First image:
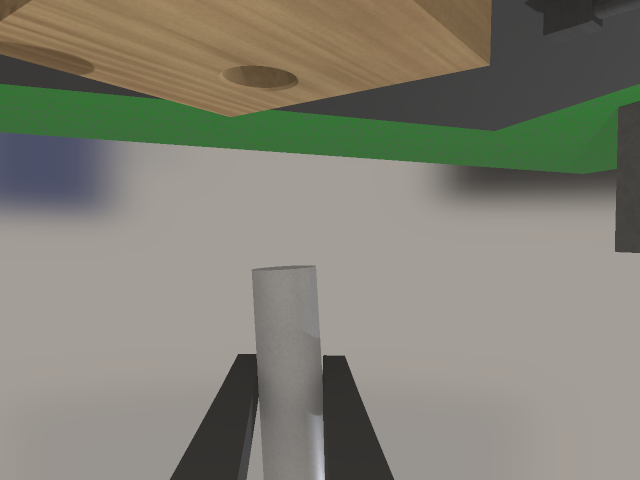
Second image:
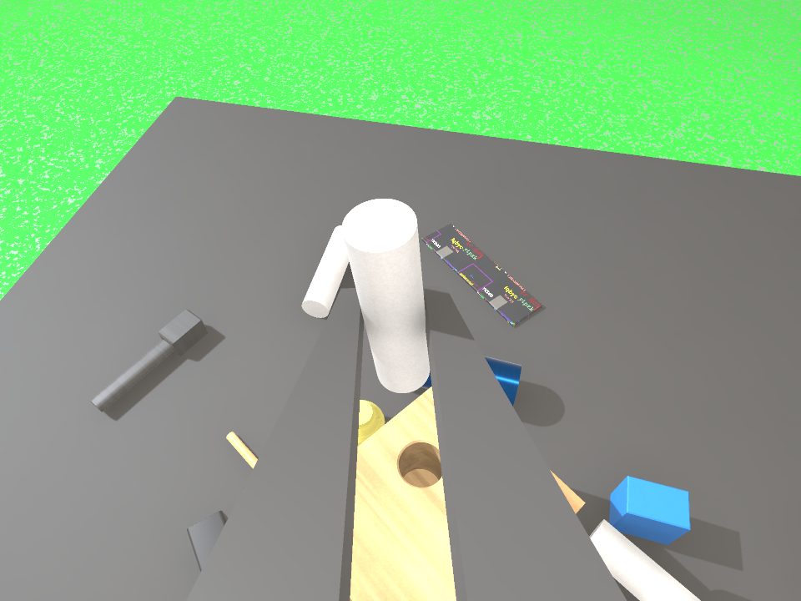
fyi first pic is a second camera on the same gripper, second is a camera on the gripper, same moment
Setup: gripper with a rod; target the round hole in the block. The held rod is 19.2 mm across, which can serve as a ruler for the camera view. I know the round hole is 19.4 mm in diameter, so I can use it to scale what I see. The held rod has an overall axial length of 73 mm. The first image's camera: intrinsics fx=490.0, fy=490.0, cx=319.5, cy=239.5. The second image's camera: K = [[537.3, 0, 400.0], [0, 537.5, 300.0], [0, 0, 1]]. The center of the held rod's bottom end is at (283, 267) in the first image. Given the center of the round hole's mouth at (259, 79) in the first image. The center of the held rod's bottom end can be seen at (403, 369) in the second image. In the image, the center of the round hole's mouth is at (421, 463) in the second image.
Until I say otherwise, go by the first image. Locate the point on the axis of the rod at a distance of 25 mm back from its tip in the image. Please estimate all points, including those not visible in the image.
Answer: (288, 351)
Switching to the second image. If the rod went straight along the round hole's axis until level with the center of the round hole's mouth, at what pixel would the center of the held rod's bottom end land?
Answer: (403, 428)
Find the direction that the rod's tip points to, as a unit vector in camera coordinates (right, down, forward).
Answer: [0.09, 0.60, 0.79]
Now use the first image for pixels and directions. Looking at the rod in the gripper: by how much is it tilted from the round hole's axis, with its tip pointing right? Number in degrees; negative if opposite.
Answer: -5
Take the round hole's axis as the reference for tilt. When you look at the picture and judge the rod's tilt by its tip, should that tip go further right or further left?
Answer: The tip should go further right.
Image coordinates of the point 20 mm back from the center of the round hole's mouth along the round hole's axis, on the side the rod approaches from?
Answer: (257, 154)
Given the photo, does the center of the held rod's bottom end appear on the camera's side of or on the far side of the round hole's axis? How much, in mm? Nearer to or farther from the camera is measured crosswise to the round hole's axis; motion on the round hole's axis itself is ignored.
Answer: 15 mm to the far side
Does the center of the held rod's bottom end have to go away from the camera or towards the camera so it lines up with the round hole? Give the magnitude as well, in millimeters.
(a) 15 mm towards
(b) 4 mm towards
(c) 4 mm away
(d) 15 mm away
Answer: a
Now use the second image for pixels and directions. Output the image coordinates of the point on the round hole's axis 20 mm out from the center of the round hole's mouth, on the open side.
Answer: (423, 444)
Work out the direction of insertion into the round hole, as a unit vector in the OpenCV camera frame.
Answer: [0.01, 0.61, 0.79]
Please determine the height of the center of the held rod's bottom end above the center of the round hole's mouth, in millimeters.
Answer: 51
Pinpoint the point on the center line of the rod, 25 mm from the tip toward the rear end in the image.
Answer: (396, 330)
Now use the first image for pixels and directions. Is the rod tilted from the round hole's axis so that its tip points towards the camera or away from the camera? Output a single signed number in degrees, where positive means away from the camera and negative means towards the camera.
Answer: +1
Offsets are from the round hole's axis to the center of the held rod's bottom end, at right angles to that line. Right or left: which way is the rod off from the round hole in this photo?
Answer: It's off to the right.
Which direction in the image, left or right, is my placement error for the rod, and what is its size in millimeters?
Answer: Right, 8 mm
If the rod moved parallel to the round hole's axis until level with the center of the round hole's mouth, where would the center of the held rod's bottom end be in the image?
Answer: (287, 97)
